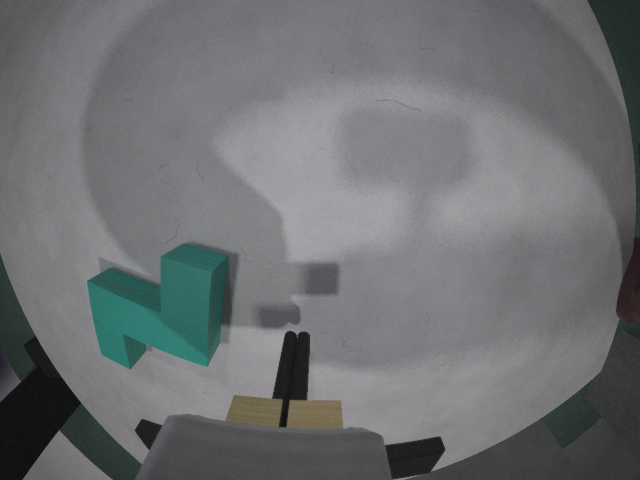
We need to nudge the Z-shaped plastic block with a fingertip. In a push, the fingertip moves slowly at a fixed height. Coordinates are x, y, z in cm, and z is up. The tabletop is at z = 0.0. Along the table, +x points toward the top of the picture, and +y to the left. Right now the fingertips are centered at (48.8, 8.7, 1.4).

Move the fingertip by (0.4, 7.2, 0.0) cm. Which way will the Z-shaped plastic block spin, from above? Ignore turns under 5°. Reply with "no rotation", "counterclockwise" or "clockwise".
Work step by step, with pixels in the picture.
The push goes from (297, 339) to (161, 321).
In the picture, it goes mostly left.
The center of mass is at (150, 314). Projected to the push's height, it's at (147, 317).
The push's line passes through the center of mass.
Pushing left, through the center of mass, slides it with almost no turn.
Answer: no rotation

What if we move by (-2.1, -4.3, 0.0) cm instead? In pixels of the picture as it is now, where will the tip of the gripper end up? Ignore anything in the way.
(383, 369)

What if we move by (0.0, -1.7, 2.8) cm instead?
(337, 382)

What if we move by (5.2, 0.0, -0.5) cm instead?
(294, 228)

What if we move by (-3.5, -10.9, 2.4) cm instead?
(499, 396)
